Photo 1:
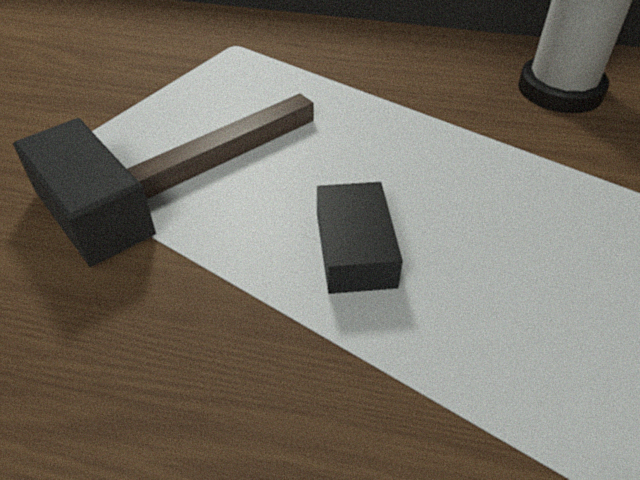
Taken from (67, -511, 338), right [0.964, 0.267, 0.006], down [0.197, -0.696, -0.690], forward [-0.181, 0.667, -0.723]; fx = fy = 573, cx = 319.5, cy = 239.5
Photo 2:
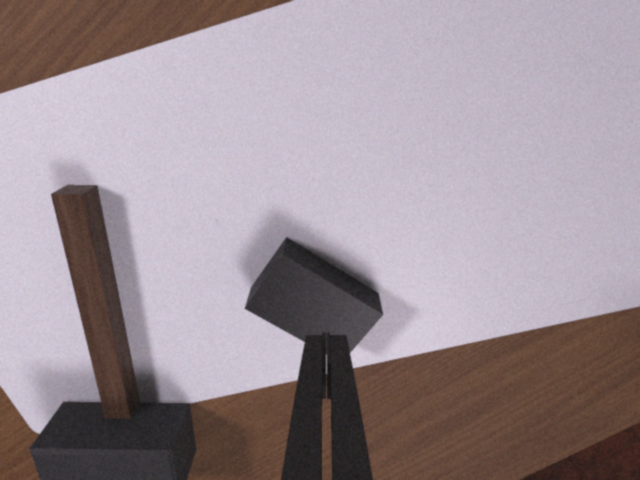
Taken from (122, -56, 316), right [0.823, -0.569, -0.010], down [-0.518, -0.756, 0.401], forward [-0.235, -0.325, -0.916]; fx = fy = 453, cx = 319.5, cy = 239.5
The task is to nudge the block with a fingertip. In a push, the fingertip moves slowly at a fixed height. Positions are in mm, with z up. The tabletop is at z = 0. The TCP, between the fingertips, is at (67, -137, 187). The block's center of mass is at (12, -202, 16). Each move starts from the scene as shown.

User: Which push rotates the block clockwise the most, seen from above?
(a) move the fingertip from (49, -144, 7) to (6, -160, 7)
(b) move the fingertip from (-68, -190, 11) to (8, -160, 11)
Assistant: (b)
